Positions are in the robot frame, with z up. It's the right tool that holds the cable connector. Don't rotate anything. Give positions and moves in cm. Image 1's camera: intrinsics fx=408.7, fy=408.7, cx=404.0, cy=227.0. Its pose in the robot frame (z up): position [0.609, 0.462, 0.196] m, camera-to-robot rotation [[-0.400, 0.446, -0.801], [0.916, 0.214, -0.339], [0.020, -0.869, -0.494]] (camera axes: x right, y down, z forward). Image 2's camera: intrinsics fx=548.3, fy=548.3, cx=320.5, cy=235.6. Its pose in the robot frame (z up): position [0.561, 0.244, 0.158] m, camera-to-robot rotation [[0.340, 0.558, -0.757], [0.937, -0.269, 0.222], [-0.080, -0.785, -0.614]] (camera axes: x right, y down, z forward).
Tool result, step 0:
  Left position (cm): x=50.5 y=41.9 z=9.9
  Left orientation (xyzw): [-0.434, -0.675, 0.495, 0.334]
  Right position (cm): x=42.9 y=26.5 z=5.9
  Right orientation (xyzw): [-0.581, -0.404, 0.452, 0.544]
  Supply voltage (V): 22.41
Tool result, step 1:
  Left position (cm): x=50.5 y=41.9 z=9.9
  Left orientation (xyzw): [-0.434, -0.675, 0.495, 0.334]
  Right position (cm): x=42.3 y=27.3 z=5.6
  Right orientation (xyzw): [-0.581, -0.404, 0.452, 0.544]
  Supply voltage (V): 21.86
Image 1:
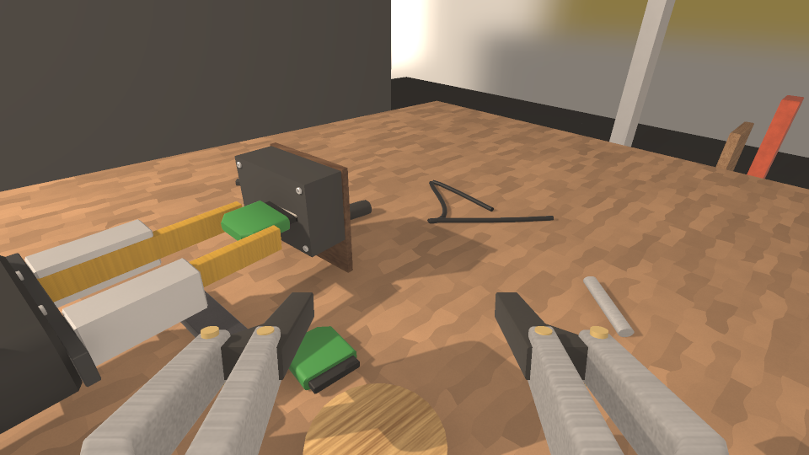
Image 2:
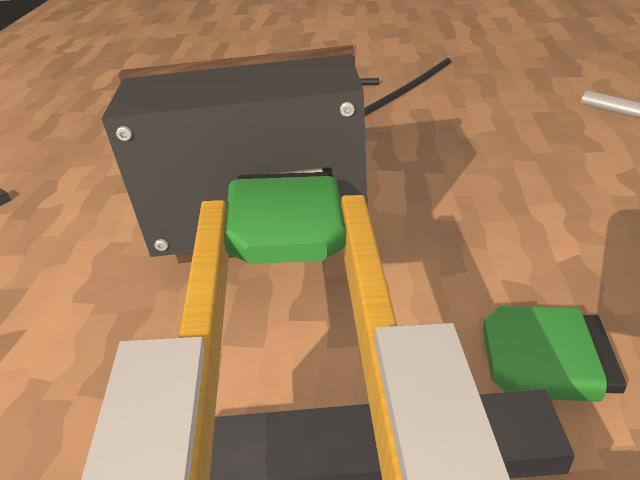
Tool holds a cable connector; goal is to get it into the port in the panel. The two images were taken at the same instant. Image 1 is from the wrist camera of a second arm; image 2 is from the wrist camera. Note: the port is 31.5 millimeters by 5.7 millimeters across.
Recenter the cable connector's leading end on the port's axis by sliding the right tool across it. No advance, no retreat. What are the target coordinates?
x=42.3 y=27.4 z=5.6
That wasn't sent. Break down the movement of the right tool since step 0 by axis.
x=-0.6 y=0.8 z=-0.3
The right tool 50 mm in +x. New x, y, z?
x=47.3 y=27.3 z=5.6
